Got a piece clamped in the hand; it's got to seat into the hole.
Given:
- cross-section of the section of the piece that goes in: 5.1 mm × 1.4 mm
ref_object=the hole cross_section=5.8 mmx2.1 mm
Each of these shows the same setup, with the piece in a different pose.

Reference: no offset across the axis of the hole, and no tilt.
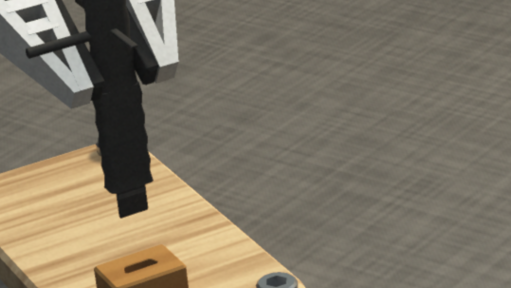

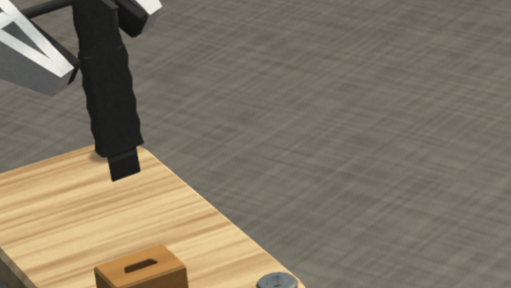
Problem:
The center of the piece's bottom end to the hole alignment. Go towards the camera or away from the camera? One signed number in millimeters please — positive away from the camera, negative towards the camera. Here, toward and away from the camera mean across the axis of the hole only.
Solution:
-1.2

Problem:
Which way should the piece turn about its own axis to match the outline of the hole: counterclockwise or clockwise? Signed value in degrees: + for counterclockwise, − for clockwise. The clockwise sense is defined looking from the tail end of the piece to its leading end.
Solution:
1

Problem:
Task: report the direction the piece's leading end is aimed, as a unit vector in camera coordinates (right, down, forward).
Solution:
[0.13, 0.86, 0.49]

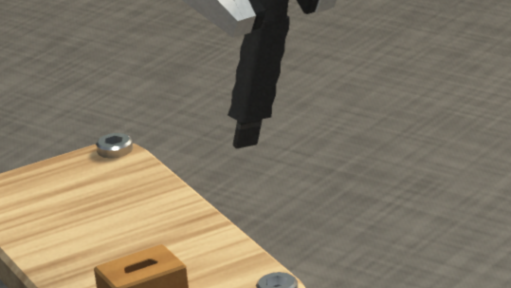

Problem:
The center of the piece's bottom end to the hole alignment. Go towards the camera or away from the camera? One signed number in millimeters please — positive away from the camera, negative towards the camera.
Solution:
-9.9

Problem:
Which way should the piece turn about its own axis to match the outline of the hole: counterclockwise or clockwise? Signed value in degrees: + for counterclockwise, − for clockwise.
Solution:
-18

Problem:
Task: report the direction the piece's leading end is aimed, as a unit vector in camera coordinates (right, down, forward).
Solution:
[-0.18, 0.91, 0.38]

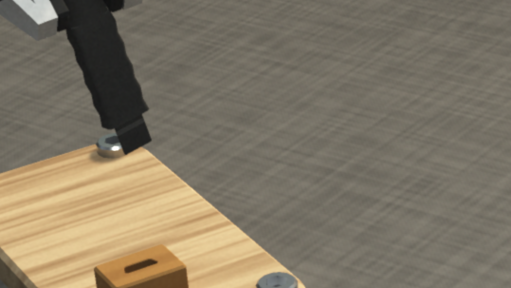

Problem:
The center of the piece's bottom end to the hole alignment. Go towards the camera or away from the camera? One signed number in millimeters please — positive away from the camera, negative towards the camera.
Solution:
1.0

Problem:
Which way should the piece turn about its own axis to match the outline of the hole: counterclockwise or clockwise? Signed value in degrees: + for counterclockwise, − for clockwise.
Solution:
-5

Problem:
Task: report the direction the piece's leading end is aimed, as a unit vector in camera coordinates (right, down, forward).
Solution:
[0.32, 0.87, 0.38]

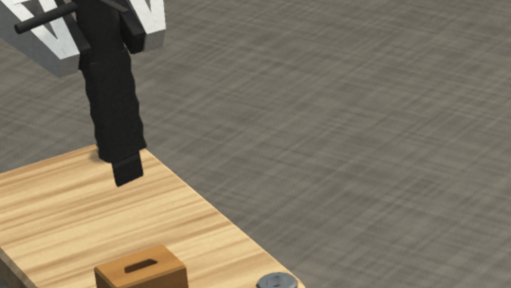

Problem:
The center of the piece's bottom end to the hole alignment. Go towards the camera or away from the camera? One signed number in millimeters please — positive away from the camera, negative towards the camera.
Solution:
0.0

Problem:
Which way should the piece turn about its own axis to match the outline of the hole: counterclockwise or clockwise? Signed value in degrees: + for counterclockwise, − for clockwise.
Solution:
-7

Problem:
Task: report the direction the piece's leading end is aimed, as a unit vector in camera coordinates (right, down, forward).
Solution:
[0.14, 0.86, 0.49]

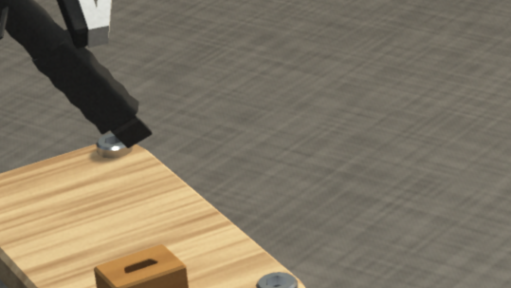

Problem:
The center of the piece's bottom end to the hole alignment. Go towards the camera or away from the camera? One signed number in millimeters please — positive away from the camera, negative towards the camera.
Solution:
-3.4

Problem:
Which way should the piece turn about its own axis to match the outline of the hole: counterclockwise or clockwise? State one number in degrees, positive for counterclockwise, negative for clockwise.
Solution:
33

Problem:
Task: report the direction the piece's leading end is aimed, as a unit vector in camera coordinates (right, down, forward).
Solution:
[0.60, 0.63, 0.50]

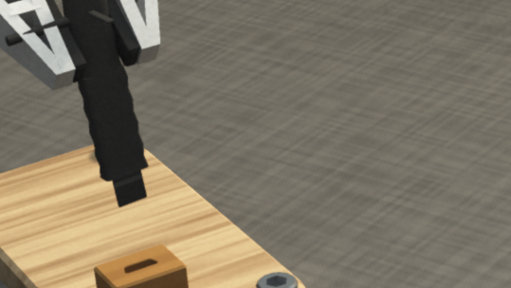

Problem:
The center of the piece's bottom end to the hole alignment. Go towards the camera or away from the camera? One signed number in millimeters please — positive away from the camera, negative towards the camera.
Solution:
0.2

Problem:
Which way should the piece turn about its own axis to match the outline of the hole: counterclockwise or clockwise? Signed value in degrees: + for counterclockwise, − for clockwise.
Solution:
-1

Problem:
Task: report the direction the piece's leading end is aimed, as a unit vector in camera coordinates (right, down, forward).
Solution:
[0.19, 0.90, 0.38]
